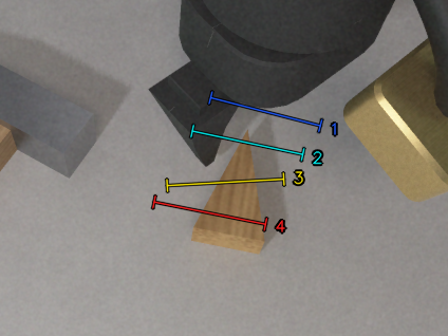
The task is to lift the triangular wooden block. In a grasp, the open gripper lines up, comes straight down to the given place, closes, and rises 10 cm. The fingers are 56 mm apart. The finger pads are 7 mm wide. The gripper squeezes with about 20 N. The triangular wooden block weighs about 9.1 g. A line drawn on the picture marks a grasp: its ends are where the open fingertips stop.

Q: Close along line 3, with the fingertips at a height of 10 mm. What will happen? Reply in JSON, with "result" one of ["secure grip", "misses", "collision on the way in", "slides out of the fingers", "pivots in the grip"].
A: {"result": "secure grip"}
